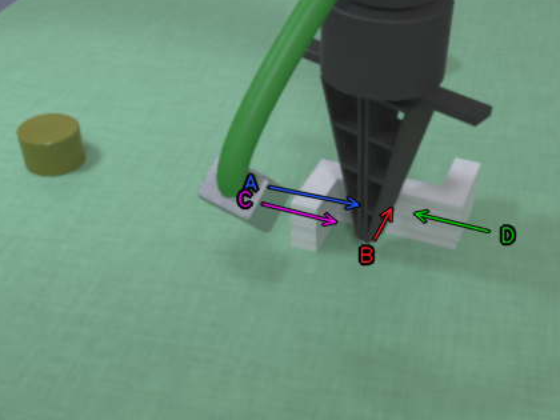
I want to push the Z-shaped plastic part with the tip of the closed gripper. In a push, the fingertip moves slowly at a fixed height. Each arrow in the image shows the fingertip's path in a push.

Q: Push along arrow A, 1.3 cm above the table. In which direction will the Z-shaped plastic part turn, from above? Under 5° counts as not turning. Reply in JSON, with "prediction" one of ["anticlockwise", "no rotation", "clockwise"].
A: {"prediction": "no rotation"}
